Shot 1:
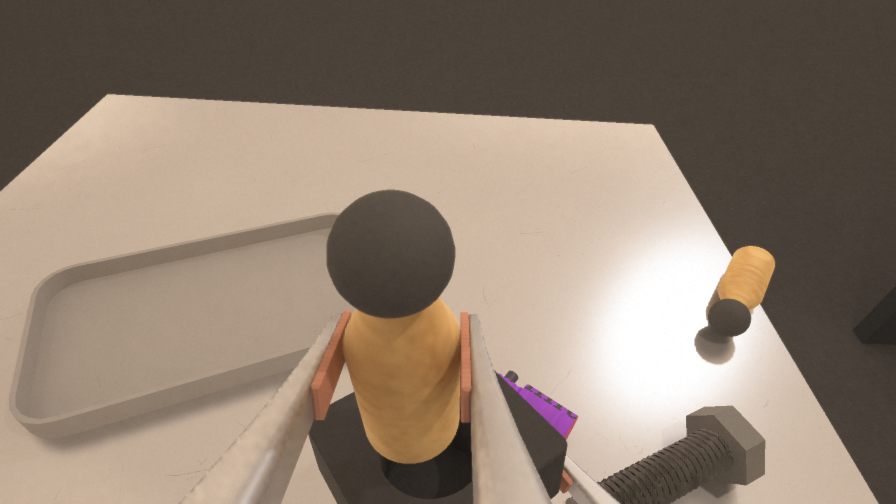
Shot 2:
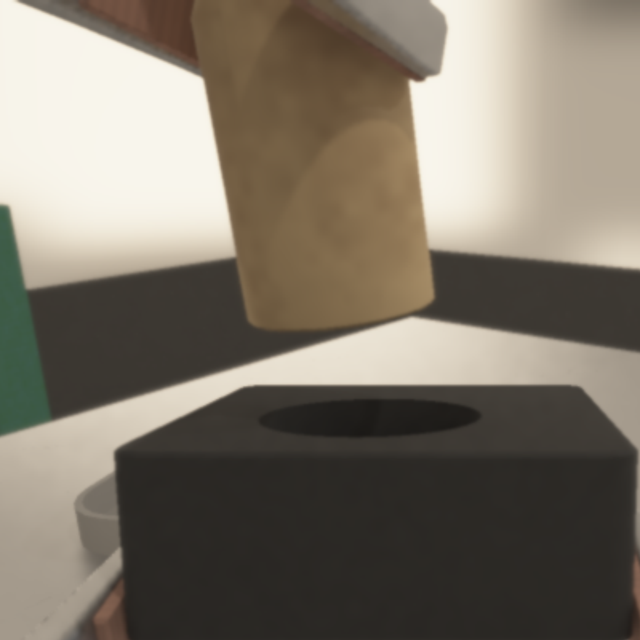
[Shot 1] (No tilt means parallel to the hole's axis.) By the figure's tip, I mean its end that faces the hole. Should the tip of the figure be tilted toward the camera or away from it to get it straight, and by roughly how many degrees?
Toward the camera, 11°

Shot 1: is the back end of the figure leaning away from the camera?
no

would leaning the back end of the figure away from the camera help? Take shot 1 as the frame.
yes

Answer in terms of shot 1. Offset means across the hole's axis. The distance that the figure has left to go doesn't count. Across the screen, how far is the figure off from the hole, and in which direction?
4.5 mm to the left

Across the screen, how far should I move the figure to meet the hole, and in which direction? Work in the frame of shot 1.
4.5 mm to the right
